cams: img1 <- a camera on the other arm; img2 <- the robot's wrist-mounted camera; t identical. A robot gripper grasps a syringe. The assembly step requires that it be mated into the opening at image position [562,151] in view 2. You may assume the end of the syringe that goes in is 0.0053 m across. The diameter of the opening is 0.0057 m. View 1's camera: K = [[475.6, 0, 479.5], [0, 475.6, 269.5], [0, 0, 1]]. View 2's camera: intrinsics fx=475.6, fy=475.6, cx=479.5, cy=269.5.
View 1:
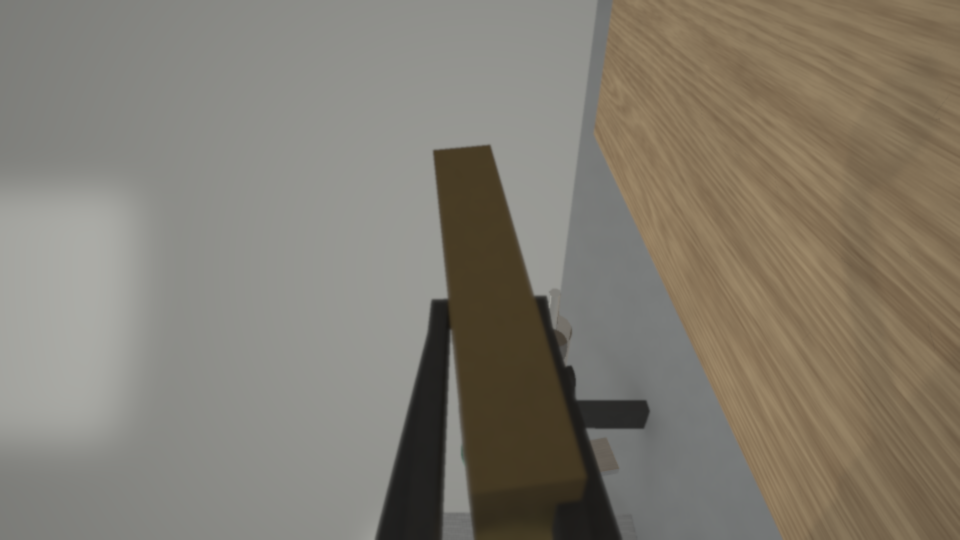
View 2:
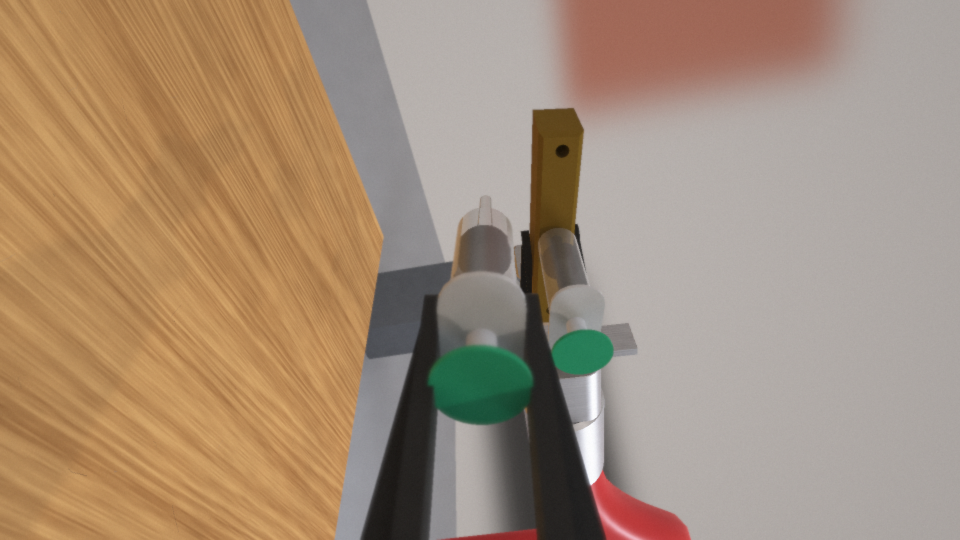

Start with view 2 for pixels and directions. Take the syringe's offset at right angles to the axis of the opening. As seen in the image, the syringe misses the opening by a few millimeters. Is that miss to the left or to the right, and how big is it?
To the left, 32 mm
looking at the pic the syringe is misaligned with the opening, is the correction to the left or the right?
to the right
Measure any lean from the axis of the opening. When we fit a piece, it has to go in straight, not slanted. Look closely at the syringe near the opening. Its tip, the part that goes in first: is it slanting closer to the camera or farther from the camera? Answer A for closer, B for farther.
B
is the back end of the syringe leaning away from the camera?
no
